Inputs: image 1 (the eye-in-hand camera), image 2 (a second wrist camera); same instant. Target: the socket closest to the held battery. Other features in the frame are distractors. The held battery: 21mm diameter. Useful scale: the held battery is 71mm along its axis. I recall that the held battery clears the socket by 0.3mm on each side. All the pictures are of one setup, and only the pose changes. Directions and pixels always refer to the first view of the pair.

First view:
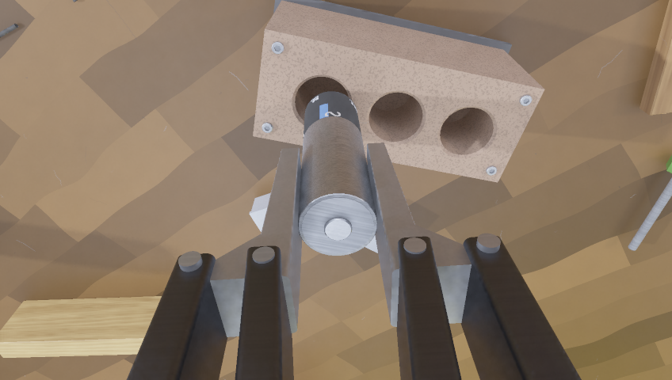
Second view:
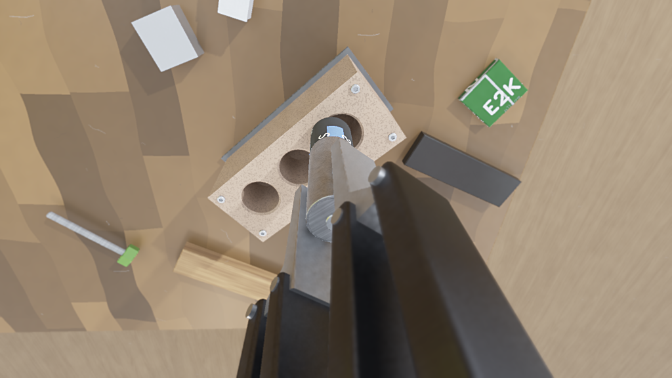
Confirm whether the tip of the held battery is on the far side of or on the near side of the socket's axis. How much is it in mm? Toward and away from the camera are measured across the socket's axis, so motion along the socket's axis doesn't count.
4 mm to the far side
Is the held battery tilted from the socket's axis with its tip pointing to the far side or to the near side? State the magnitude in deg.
1° to the far side
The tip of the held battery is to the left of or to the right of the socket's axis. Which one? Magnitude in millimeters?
4 mm right
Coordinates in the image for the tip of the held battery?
x=331, y=116
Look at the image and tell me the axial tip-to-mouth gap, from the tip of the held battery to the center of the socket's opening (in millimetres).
1

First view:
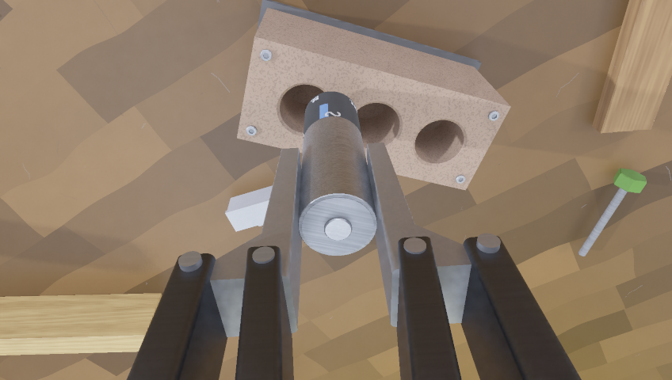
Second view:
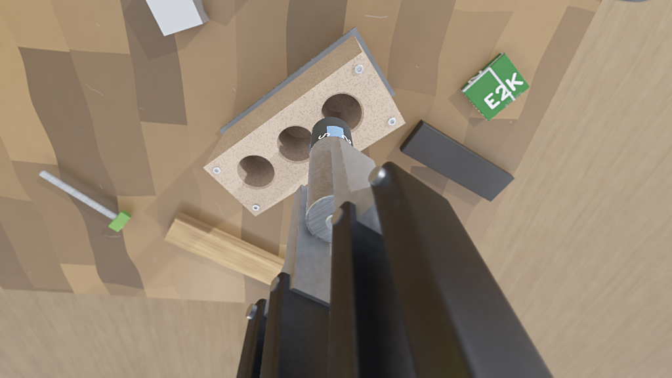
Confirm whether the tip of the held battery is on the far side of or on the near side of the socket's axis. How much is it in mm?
1 mm to the near side
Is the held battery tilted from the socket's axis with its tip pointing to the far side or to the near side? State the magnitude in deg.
0°
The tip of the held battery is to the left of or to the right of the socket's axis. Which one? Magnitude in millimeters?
10 mm right
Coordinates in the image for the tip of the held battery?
x=331, y=116
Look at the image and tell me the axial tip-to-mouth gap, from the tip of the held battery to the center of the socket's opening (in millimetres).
8

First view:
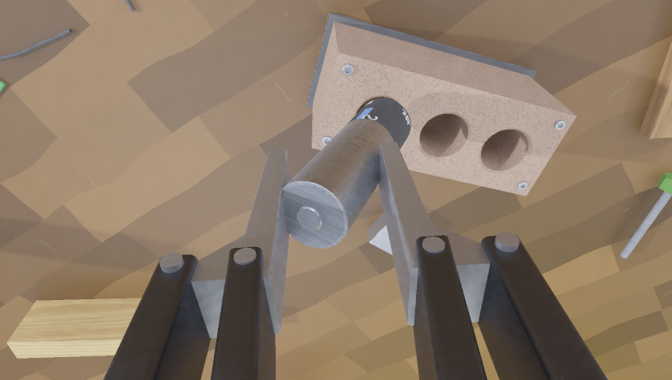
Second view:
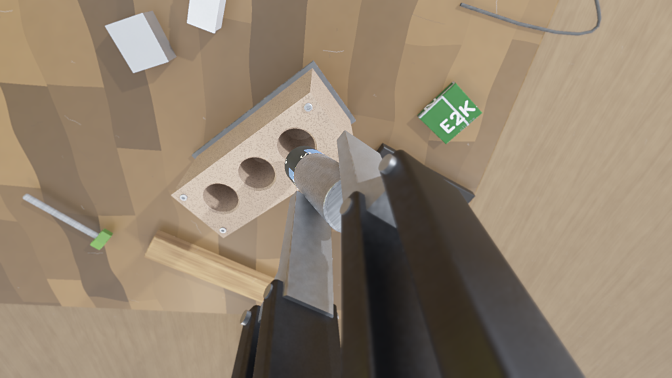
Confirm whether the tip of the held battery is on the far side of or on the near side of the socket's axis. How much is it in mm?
6 mm to the near side
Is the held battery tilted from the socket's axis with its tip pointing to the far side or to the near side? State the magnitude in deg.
11° to the far side
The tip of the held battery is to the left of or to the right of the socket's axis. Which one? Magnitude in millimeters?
2 mm right
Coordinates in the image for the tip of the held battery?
x=384, y=123
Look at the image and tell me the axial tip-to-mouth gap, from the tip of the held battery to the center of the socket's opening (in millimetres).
15
